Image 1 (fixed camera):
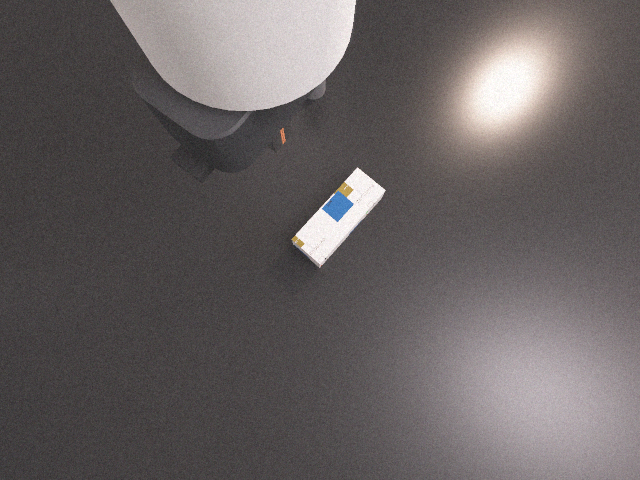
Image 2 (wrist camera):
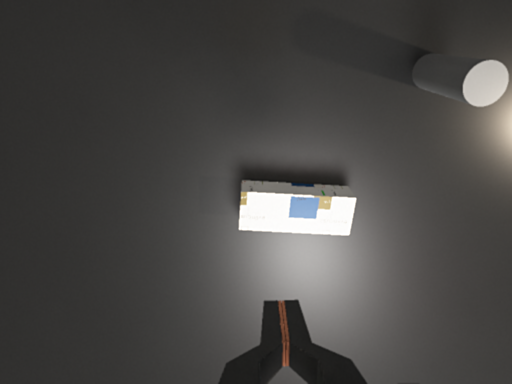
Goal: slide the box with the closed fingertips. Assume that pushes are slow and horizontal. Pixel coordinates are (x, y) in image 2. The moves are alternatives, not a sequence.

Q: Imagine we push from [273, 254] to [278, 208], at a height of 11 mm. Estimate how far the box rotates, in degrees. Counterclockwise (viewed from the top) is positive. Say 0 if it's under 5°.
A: -18

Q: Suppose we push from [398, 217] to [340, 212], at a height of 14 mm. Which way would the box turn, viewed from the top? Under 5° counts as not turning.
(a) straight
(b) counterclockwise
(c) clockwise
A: a

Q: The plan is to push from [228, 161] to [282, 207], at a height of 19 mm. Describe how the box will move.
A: It slides, and turns counterclockwise by about 20° (seen from above).

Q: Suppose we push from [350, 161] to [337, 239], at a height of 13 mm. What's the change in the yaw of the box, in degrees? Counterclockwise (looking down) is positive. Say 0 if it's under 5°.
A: -45

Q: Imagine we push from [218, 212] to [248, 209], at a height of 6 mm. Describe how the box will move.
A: It slides along with almost no turn.

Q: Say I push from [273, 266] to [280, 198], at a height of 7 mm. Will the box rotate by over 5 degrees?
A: Yes.

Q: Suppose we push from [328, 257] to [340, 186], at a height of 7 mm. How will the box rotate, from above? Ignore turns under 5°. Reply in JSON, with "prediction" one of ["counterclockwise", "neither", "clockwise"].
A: {"prediction": "counterclockwise"}

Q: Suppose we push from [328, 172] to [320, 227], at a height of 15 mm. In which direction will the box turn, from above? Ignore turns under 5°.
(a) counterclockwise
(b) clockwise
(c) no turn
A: b

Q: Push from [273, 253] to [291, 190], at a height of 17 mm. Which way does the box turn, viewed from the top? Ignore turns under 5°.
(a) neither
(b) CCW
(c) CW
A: c

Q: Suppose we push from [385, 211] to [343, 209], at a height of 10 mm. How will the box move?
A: It slides along with almost no turn.

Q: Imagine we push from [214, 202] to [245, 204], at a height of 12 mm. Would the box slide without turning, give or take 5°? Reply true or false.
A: true

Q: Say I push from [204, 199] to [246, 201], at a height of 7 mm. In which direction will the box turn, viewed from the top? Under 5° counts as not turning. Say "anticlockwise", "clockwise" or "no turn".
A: no turn
